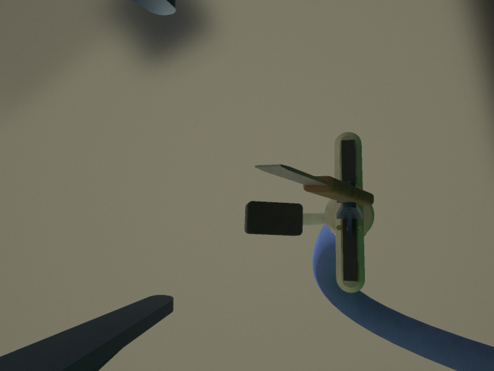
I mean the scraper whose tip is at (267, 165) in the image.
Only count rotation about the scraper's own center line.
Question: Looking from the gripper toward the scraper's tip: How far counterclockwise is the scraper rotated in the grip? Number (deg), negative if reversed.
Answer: 4
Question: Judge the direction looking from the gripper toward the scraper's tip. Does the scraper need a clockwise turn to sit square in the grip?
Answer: yes
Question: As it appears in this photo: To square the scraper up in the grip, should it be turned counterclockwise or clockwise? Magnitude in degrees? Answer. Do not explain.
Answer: counterclockwise, 4°
